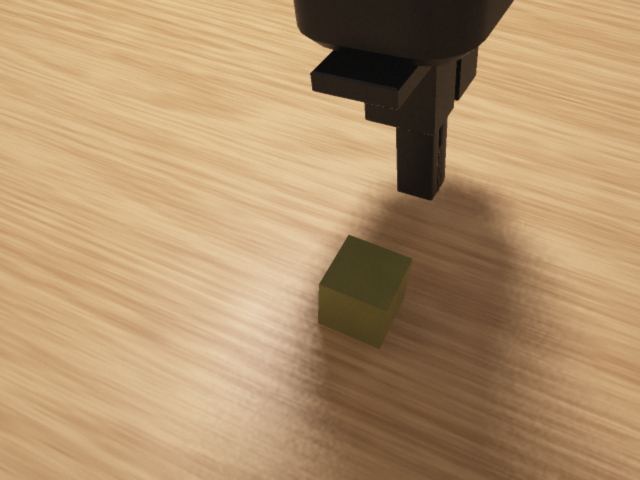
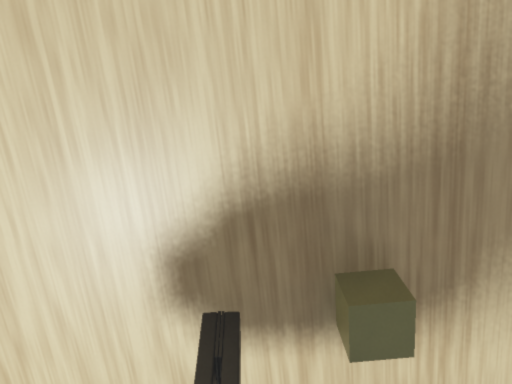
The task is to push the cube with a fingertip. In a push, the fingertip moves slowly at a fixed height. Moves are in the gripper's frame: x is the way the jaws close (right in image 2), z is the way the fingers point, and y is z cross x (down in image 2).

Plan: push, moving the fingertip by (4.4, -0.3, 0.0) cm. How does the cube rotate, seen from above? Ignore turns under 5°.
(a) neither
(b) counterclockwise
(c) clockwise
a
